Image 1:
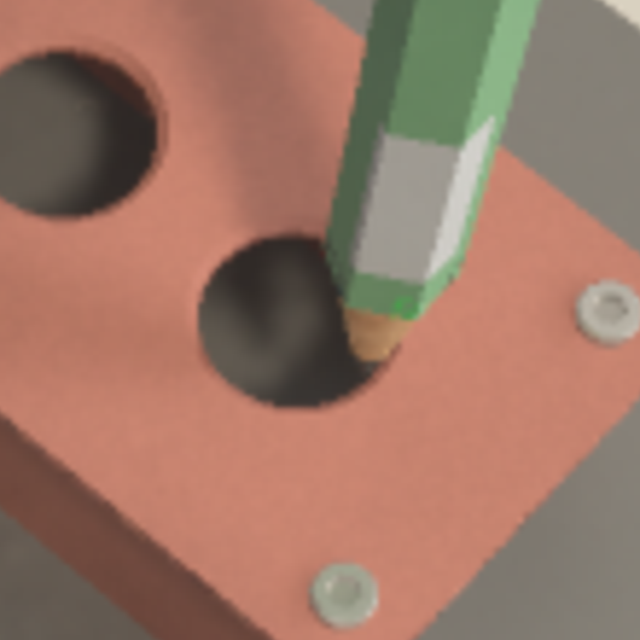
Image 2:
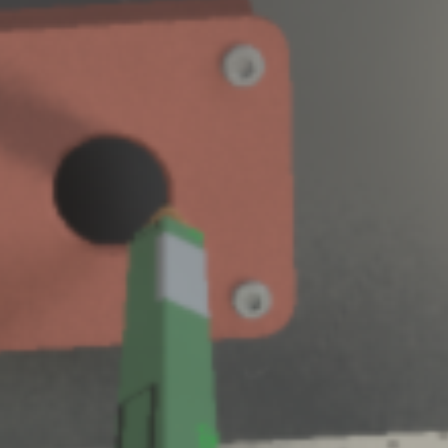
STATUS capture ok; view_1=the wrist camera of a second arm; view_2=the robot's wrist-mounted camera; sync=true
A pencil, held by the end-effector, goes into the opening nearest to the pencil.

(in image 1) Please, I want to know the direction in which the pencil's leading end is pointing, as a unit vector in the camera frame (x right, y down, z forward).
[0.02, 0.31, 0.95]
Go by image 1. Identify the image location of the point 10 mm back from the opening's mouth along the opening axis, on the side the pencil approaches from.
(307, 252)
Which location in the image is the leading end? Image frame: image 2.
(167, 205)
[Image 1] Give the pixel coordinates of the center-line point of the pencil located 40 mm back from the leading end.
(432, 94)
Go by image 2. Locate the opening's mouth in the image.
(109, 194)
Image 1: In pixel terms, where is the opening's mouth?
(295, 314)
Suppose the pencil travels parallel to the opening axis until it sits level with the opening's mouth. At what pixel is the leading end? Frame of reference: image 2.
(167, 199)
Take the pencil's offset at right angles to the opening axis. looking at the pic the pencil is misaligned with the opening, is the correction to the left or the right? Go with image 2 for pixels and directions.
to the left
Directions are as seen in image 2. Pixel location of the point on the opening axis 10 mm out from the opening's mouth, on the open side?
(106, 221)
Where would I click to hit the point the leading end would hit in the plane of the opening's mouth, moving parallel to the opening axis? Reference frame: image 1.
(361, 383)
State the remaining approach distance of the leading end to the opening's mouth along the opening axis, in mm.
2.5 mm
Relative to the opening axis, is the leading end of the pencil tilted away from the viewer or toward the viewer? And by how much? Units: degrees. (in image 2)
0°
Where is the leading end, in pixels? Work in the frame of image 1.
(364, 369)
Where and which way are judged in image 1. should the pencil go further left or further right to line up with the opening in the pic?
further left
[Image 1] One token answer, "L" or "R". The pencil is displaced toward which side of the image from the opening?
R
